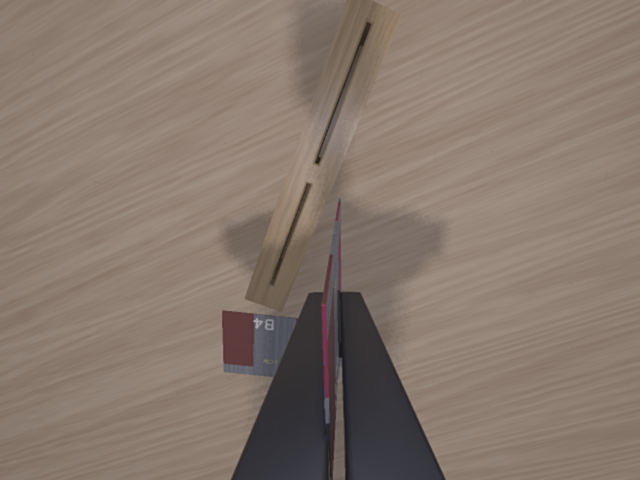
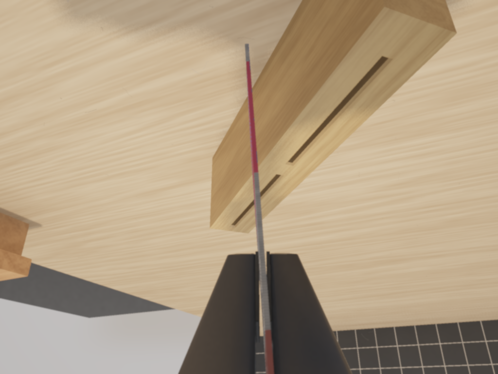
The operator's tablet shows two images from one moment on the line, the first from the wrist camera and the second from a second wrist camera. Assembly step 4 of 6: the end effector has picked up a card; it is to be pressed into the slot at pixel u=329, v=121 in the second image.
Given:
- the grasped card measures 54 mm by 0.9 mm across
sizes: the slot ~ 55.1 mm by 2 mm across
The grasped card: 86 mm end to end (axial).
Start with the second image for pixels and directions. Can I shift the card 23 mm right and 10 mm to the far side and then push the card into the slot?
No. Swing the card's back end 3° left, pivoting on its tip. Roll it 23° clockwise, as seen from its back end. Then make that move, and guide it straight in.
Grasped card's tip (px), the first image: (340, 254)
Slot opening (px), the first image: (288, 238)
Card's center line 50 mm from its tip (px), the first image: (335, 316)
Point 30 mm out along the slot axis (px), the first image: (277, 265)
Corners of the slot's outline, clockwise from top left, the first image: (306, 184), (310, 185), (273, 285), (269, 284)
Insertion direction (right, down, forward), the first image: [0.03, -0.35, 0.94]
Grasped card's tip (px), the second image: (250, 115)
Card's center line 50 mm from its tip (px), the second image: (262, 286)
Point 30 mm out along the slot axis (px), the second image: (340, 209)
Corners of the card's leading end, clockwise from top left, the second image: (244, 47), (248, 47), (253, 160), (251, 160)
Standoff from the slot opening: 3 mm
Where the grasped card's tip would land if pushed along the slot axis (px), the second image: (250, 107)
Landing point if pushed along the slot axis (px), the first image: (340, 252)
